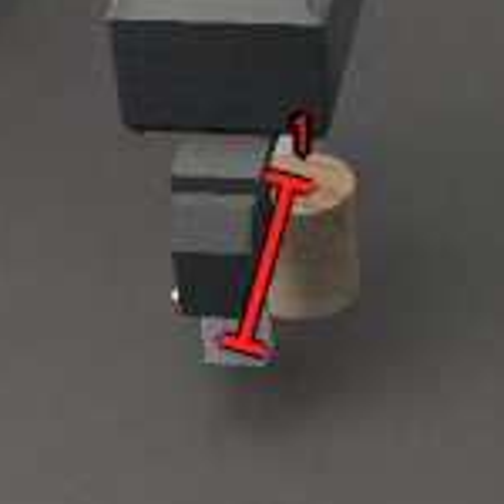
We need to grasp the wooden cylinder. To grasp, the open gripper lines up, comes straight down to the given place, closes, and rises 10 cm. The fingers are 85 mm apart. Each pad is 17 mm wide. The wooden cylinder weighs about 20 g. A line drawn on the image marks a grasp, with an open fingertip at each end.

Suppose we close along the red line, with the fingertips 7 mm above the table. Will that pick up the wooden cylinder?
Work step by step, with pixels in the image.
Open fingertips: (242, 345) and (289, 182)
Way in: clear.
The fingers overlap it by 31 mm from their tips.
Width at the pads: 32 mm
Once gripped, the pads press on it about 5° from head-on.
Weight: about 20 g
Center of mass: (300, 235), 11 mm horizontally from the middle of where it's gripped
The pads can hold that.
Answer: Yes
